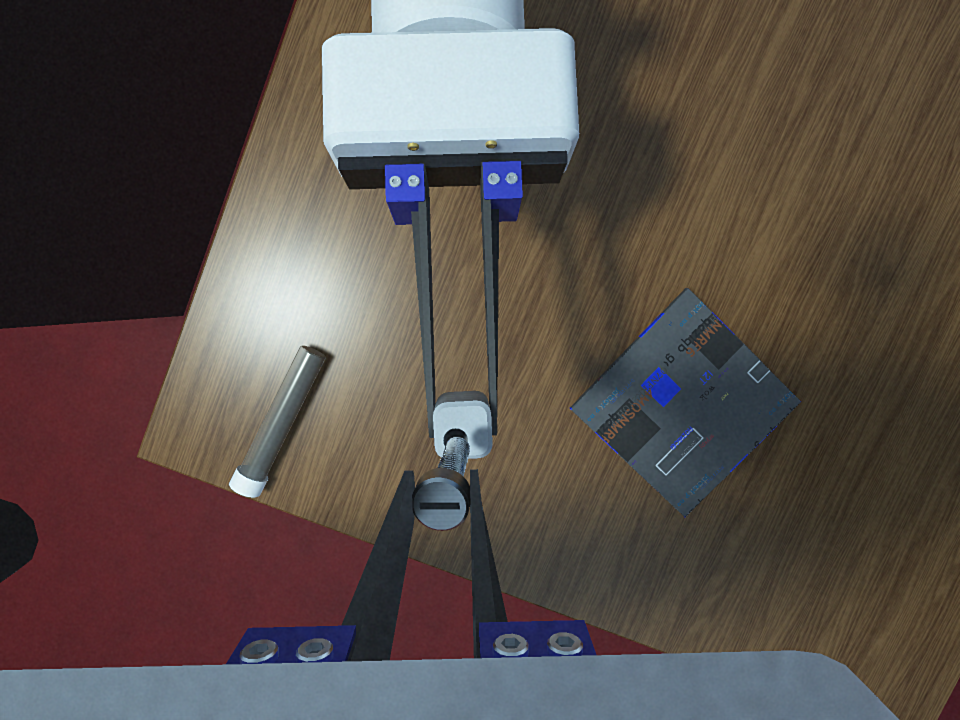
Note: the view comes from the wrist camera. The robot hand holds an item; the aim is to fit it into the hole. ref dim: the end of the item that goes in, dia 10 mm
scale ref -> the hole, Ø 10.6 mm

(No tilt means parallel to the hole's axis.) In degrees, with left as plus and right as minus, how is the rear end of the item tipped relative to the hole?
+7°
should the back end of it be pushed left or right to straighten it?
right
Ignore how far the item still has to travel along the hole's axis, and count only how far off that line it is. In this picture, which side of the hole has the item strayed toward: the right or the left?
It has strayed toward the right.
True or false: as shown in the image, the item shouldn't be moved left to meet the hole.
False
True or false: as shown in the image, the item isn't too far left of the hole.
True
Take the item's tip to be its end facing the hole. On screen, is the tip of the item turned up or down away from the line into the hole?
up
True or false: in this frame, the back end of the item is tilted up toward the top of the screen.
False
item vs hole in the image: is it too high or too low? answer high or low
high
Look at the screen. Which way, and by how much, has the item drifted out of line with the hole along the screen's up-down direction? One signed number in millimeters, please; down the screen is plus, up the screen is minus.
-1.9 mm
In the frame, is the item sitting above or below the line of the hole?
Above
